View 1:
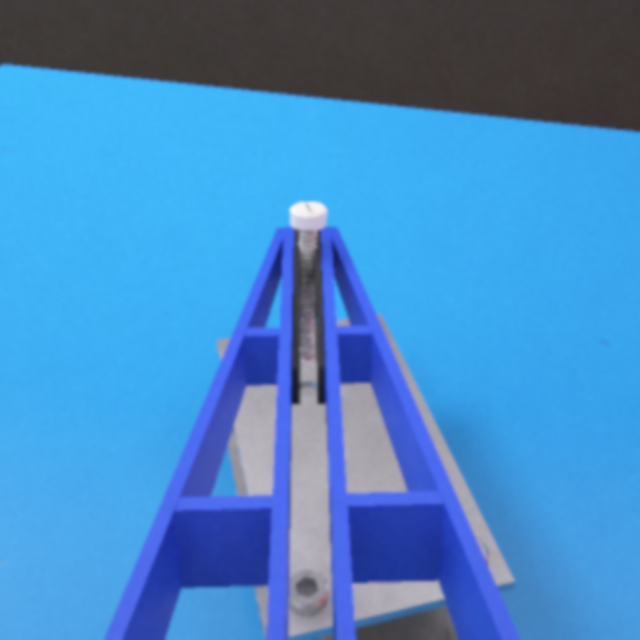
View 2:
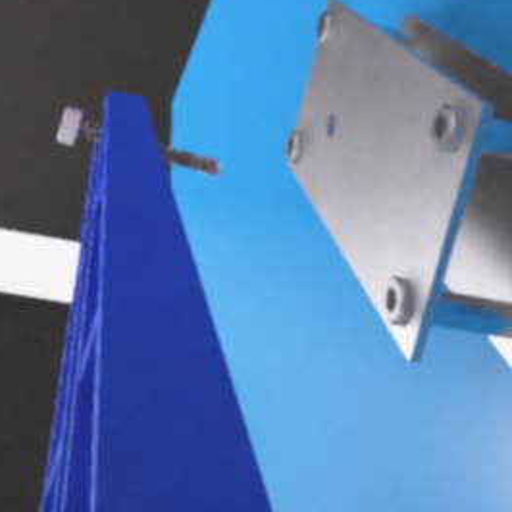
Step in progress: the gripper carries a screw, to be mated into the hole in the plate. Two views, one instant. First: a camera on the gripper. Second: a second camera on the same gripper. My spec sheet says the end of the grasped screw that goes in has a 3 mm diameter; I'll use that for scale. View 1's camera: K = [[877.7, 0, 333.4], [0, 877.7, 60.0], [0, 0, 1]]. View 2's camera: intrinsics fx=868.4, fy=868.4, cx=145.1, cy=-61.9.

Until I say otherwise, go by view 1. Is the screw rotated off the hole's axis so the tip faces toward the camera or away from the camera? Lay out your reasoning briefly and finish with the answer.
If it were straight, the screw would be seen about 51° from end-on
It's seen about 58° from end-on
Its rear end leans 58 - 51 = 7° away from the camera, so its tip points toward the camera
Final answer: toward
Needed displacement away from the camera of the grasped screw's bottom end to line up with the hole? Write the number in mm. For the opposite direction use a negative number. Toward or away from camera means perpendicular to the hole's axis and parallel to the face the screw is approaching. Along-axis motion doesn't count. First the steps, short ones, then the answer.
View 1: tip at [305, 357], hole at [307, 388]
View 2: tip at [218, 169], hole at [331, 125]
Let g be the gap along the axis, d the offset away from view 1's camera, and s the offset to the right in view 1
s ≈ -0.3 mm
In view 1 it looks 4.9 mm out along the axis: 0.75 g + 0.66 d = 4.9
In view 2 it looks 16.8 mm out along the axis: 0.94 g + 0.31 d - 0.17 s = 16.8
Solving: g = 24.6 mm, d = -20.5 mm
Final answer: +20.5
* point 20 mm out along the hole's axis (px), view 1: [307, 304]
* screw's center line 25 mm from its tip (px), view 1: [308, 218]
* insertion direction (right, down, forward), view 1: [0.00, 0.94, 0.35]
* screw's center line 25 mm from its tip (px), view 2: [72, 126]
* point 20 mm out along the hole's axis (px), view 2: [230, 105]
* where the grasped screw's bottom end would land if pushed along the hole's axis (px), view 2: [360, 195]
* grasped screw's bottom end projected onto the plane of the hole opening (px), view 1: [307, 472]
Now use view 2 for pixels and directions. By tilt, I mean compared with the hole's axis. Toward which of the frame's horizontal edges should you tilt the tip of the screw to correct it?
Toward the top edge
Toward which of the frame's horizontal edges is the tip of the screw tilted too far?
Toward the bottom edge
